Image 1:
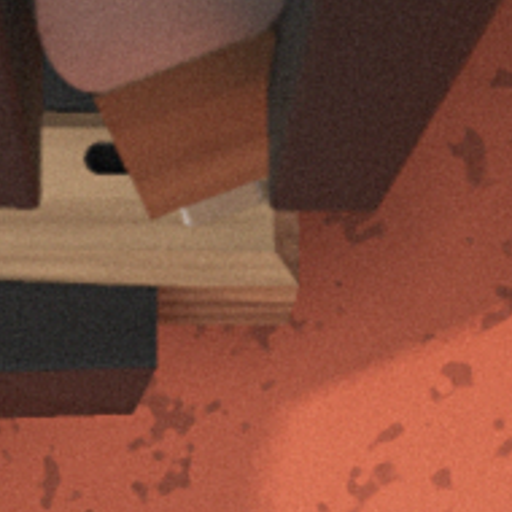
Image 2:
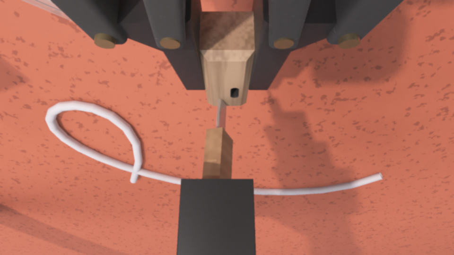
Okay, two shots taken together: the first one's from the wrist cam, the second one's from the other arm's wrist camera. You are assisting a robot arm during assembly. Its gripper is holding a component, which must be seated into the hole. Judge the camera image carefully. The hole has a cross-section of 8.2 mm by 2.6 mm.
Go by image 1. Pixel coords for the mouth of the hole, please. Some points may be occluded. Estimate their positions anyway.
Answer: x=133, y=158

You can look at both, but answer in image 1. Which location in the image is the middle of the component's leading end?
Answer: x=223, y=207

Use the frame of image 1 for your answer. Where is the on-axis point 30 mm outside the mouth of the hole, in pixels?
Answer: x=128, y=5

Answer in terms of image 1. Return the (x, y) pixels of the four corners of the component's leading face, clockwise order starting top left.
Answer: x=182, y=213, x=257, y=185, x=263, y=201, x=188, y=229

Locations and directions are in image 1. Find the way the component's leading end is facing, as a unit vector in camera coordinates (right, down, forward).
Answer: [0.11, 0.15, 0.98]

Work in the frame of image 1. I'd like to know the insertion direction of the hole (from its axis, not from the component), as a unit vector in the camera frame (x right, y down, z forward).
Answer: [-0.02, 0.19, 0.98]

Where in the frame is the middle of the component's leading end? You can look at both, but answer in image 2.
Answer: x=222, y=102

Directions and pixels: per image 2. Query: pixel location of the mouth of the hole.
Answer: x=234, y=93

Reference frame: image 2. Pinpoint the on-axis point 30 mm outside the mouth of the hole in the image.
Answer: x=235, y=174

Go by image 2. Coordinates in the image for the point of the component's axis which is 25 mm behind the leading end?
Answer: x=218, y=163

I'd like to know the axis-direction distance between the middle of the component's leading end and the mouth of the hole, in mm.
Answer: 0.6 mm

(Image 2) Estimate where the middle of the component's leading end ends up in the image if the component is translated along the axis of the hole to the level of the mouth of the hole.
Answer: x=222, y=101

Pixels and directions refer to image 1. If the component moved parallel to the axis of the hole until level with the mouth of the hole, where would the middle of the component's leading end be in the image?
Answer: x=222, y=209

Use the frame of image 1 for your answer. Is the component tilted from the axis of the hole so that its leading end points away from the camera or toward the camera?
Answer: Away

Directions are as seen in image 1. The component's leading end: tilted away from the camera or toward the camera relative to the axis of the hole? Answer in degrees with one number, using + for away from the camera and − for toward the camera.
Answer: 3

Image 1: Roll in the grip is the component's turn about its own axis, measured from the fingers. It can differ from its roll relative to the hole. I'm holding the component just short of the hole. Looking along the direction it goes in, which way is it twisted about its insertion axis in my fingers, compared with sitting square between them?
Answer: Counterclockwise

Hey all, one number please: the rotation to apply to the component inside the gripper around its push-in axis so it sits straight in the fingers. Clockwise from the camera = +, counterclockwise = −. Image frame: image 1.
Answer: 20°

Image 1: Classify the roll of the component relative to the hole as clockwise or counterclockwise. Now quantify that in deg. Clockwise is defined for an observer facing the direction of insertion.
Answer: Counterclockwise, 19°

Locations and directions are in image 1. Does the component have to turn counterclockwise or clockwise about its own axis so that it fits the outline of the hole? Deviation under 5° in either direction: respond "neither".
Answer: Clockwise

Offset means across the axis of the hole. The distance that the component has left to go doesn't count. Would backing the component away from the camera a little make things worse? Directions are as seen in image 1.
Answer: No

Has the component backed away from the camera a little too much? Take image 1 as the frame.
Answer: No

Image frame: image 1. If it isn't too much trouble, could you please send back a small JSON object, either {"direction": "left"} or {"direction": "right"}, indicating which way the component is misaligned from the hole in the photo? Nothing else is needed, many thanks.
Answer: {"direction": "right"}

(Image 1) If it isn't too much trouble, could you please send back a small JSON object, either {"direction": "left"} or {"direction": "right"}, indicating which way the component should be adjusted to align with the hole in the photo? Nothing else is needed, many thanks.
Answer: {"direction": "left"}

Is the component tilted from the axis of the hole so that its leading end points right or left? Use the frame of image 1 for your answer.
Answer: Right

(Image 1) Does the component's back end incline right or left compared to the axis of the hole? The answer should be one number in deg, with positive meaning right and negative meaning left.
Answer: -7
